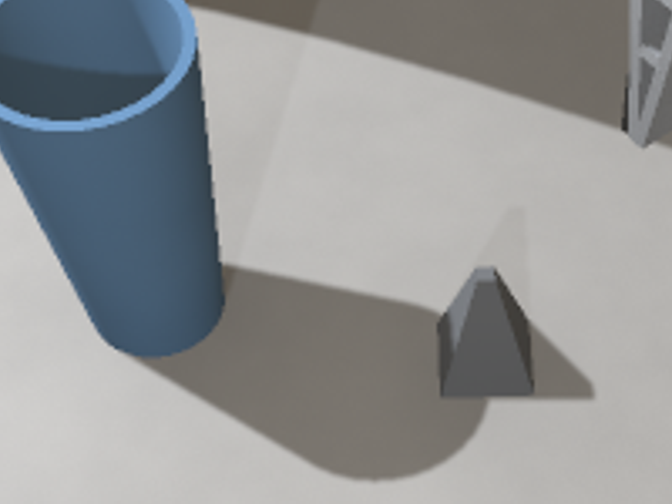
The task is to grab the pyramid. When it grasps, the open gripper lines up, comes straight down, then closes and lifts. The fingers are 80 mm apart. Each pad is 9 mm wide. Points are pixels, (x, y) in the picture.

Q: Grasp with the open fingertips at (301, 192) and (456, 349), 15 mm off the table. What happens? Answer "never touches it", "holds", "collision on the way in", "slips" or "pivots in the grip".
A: collision on the way in
